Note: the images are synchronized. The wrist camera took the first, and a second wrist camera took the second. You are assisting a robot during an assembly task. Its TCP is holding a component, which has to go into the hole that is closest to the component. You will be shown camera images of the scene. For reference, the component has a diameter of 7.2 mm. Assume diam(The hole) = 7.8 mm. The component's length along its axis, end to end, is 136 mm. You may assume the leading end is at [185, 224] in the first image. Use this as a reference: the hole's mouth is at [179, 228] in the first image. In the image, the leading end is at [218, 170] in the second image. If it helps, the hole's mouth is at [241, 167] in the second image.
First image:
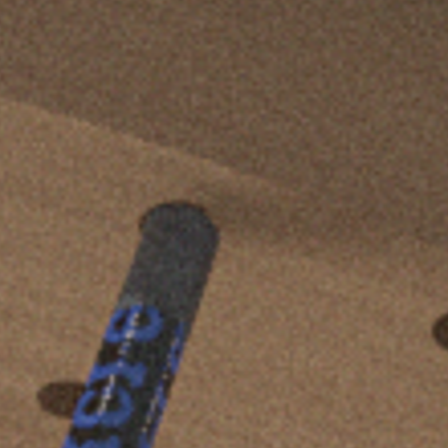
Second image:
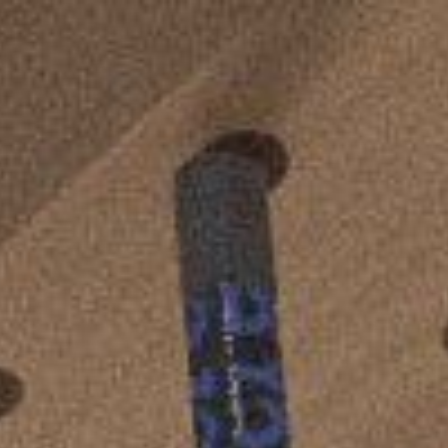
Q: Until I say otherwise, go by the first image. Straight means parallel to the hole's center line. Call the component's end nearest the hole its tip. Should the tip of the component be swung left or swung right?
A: It should be swung left.
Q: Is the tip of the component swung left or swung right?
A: It's swung right.
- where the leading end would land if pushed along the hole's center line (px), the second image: [213, 155]
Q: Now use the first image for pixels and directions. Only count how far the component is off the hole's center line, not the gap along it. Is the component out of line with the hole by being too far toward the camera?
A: Yes
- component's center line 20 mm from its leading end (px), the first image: [130, 383]
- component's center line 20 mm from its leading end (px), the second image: [237, 382]
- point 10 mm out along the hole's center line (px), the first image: [176, 307]
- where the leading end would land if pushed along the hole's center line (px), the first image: [186, 210]
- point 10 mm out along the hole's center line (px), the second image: [266, 249]
